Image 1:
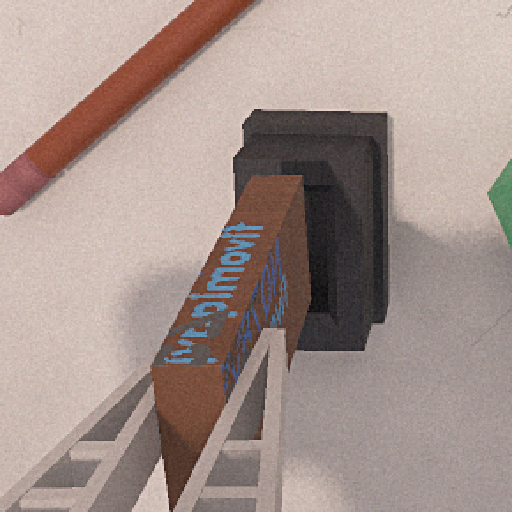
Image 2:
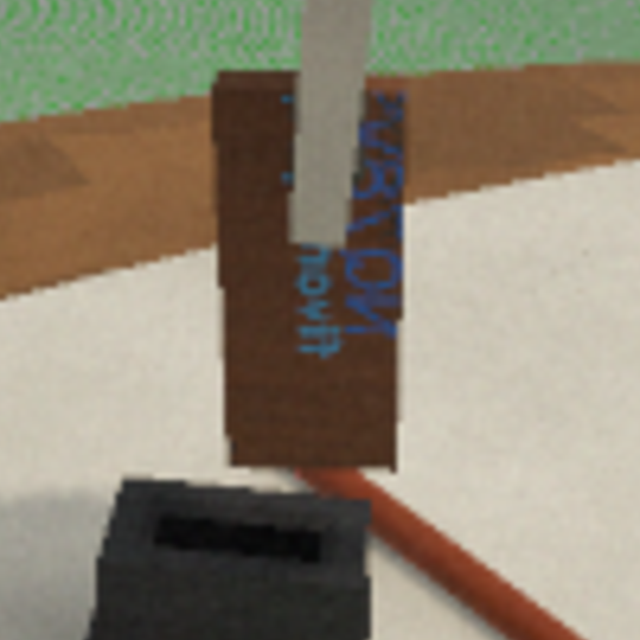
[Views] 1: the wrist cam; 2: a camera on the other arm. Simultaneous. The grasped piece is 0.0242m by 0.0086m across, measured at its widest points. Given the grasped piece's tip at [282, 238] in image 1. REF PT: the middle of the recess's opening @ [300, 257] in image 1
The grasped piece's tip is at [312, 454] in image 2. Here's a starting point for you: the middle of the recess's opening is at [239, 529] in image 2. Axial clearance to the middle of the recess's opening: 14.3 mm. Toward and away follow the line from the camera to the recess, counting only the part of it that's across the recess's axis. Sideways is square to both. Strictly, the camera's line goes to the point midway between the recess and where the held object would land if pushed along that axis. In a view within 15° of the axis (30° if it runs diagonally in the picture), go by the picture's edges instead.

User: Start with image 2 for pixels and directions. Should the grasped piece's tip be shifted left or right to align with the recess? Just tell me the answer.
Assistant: left

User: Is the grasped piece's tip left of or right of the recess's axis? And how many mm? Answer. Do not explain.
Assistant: right, 10 mm

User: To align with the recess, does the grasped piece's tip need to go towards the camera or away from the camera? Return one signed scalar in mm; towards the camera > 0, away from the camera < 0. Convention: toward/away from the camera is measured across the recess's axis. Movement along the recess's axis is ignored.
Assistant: 0

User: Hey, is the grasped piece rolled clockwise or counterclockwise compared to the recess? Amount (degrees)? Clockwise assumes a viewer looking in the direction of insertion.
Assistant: counterclockwise, 1°

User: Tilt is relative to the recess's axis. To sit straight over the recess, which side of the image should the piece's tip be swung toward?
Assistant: Left

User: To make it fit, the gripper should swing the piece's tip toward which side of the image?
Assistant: Left
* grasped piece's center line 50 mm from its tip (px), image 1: [209, 418]
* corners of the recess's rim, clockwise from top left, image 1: [272, 194], [324, 195], [327, 318], [277, 317]
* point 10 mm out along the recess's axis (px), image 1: [289, 280]
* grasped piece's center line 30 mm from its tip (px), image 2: [311, 265]
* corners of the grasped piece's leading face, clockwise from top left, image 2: [231, 437], [395, 441], [396, 472], [226, 468]
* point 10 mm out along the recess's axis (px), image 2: [243, 473]
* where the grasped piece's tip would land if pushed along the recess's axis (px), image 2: [304, 535]
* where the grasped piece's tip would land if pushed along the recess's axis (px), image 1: [298, 208]

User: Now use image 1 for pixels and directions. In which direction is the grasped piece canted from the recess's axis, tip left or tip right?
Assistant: left
